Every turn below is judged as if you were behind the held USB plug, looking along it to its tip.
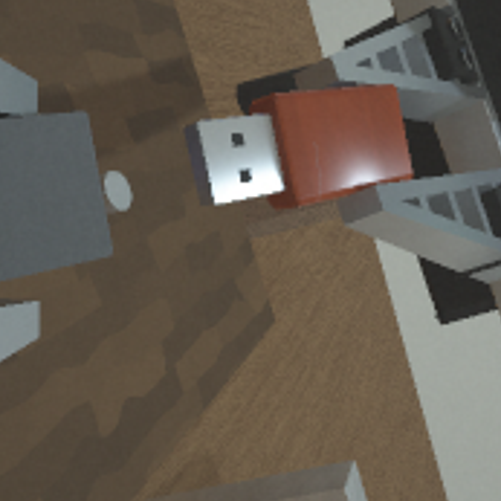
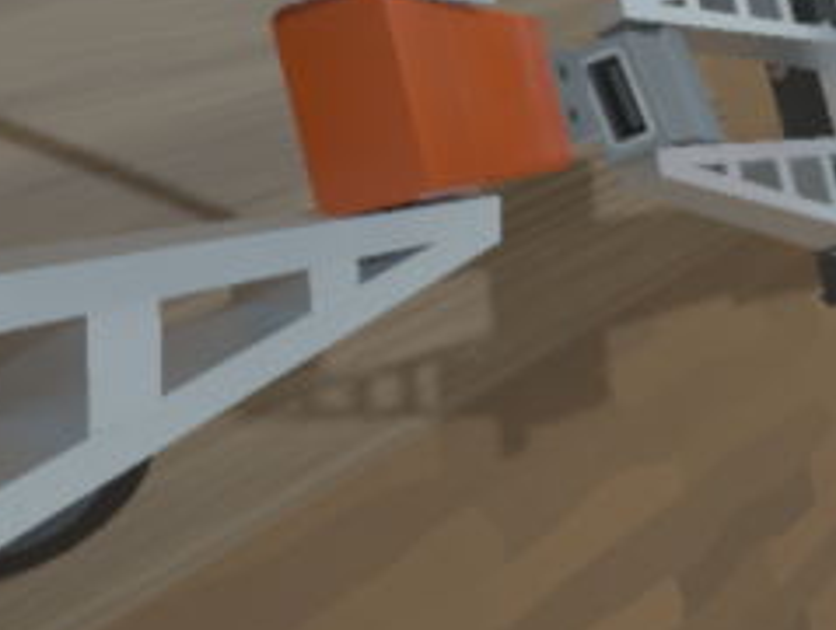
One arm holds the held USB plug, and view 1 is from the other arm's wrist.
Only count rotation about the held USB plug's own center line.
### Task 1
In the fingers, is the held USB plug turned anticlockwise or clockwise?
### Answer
Anticlockwise

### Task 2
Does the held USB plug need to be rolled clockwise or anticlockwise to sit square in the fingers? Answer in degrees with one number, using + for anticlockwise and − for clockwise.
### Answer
-12
